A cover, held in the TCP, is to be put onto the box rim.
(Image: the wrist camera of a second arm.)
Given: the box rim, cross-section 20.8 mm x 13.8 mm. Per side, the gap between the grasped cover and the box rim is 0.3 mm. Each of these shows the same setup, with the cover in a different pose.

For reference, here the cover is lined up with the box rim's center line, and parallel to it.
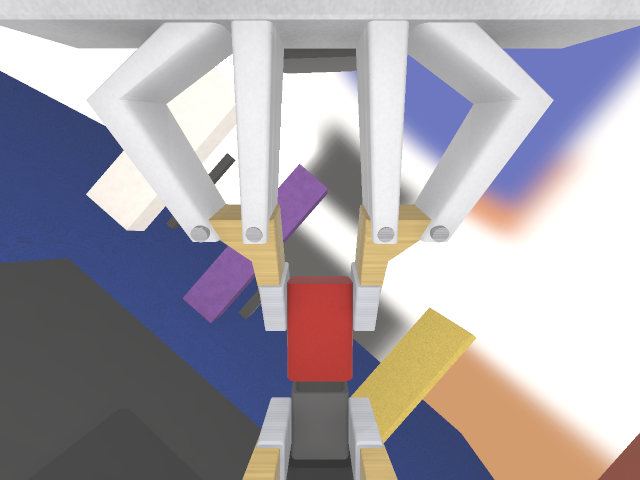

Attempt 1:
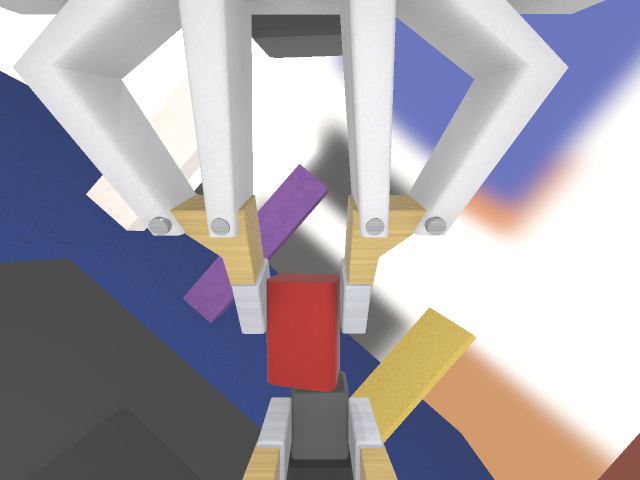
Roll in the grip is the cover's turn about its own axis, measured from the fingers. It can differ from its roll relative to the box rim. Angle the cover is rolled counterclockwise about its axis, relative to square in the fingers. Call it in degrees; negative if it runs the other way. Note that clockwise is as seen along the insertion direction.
-11
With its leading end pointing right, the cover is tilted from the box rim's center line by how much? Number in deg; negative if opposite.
0
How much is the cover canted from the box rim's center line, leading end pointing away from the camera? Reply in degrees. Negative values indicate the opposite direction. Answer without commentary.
0
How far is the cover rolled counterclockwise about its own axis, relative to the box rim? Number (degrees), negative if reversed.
-11
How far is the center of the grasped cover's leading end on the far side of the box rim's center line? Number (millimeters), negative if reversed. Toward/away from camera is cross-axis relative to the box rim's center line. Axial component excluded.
-6.6
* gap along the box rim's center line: 7.0 mm

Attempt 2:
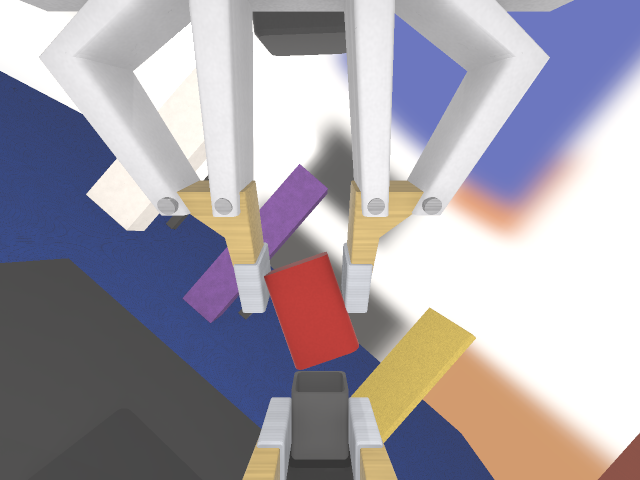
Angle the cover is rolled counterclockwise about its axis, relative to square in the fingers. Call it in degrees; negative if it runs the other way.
0
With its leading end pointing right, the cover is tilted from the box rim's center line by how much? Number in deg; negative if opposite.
19
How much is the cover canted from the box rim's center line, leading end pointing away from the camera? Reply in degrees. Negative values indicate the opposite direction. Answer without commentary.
0
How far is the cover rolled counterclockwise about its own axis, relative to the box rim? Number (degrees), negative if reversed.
0
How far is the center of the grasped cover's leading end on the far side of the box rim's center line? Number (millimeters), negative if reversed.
-2.2
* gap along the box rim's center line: 13.5 mm

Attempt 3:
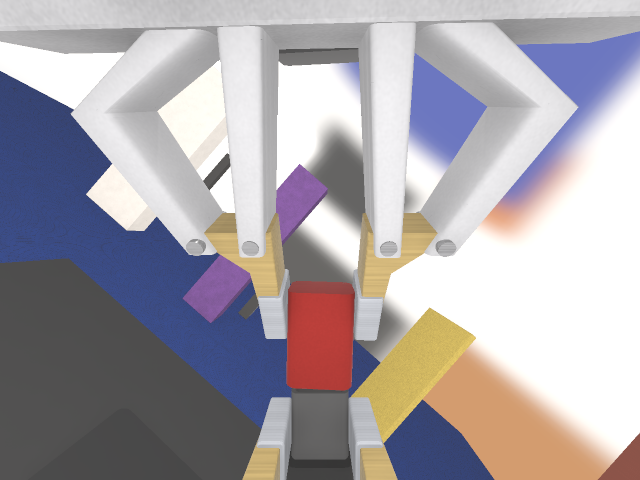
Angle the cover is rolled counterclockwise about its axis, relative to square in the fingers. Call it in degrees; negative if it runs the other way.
0
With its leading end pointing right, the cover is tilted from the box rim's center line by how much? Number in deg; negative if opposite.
-1
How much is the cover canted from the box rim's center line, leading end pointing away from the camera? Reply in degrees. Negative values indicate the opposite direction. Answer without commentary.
3
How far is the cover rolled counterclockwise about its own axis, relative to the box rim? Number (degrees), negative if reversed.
-2
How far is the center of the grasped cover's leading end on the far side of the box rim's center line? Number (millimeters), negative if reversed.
0.0
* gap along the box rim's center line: 2.6 mm

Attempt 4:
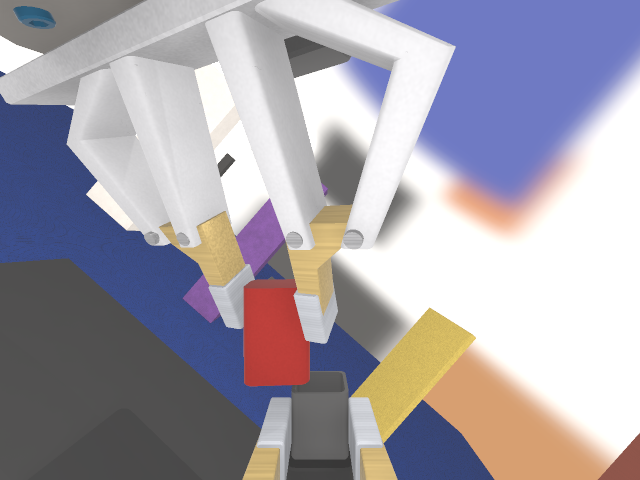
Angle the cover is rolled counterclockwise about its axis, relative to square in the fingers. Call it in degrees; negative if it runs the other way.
23
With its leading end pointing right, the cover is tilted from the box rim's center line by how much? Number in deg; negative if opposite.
0
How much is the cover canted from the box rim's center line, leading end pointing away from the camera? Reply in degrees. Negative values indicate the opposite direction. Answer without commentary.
0
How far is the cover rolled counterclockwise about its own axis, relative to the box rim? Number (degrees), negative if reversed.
3
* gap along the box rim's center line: 3.6 mm
